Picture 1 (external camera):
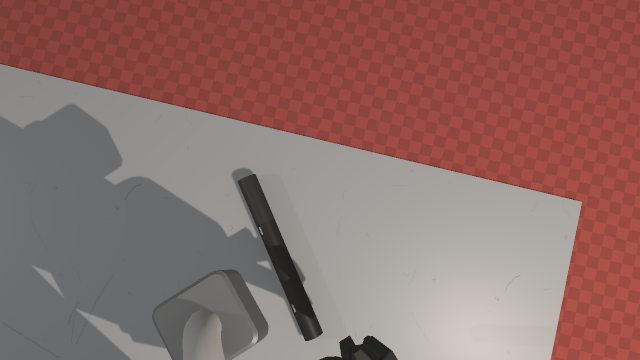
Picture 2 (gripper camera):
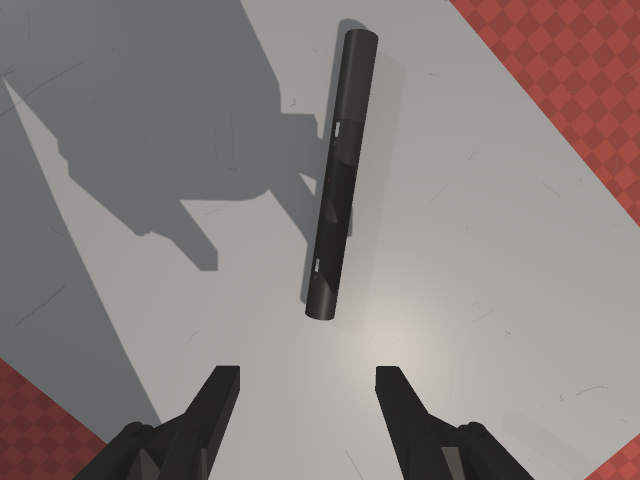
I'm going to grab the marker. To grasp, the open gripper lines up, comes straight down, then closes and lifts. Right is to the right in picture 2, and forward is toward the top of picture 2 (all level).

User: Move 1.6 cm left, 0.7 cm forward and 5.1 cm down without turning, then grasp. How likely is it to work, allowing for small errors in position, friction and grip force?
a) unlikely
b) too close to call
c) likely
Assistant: a
